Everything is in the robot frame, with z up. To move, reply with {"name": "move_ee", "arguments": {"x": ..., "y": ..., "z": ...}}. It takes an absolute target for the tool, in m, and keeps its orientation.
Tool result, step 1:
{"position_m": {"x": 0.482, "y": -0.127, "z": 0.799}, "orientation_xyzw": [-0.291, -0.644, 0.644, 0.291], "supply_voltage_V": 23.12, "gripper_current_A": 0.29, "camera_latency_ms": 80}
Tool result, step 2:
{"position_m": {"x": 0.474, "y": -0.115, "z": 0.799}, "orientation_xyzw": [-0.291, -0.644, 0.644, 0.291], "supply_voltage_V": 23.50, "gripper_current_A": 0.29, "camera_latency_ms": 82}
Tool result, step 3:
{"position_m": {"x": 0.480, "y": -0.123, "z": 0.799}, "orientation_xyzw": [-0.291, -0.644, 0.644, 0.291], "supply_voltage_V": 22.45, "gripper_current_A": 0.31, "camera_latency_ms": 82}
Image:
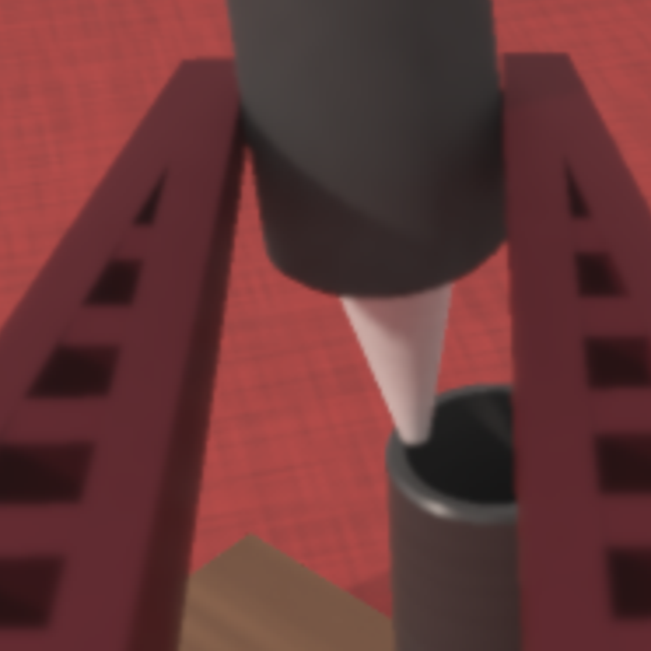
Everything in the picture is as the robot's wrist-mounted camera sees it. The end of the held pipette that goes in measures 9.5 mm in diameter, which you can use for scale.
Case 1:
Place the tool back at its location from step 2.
{"name": "move_ee", "arguments": {"x": 0.474, "y": -0.115, "z": 0.799}}
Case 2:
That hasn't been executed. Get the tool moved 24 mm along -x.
{"name": "move_ee", "arguments": {"x": 0.456, "y": -0.123, "z": 0.799}}
